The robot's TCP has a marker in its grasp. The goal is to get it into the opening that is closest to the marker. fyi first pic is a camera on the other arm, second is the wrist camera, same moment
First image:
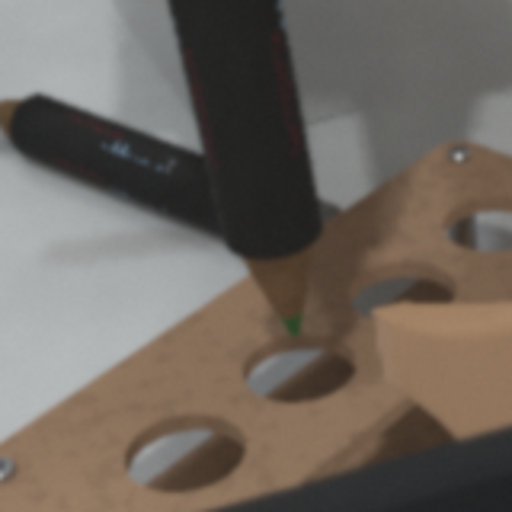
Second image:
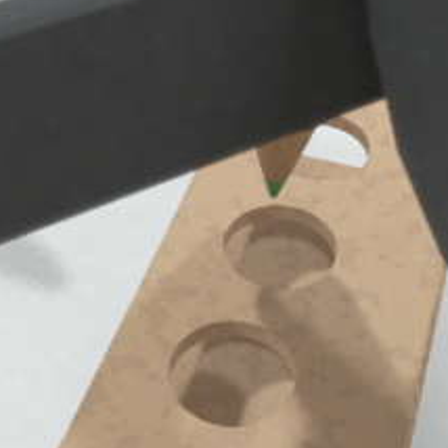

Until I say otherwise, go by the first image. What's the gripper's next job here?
Swing the marker's rear end 3° right, pivoting on its bottom. Shift the marker 0.26 cm farther from the camera. Then guide it straight in.
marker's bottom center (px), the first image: x=295, y=334
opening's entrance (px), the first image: x=300, y=367
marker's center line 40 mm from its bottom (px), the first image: x=238, y=65
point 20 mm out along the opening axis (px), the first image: x=283, y=246
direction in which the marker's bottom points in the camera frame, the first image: [0.11, 0.75, 0.66]
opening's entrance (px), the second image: x=280, y=245
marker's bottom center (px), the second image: x=273, y=194
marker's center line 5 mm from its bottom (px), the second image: x=276, y=167
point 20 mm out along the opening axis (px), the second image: x=287, y=137
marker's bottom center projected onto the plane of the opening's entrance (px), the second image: x=270, y=233
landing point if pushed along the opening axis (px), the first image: x=301, y=378
